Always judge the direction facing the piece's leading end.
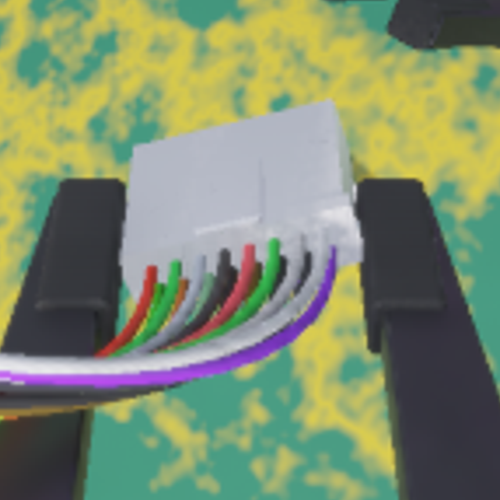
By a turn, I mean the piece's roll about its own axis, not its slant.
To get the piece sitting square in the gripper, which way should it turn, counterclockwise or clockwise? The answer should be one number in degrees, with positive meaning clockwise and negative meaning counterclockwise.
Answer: -17

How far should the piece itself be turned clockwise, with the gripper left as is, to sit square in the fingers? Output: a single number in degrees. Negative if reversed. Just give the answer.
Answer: -17
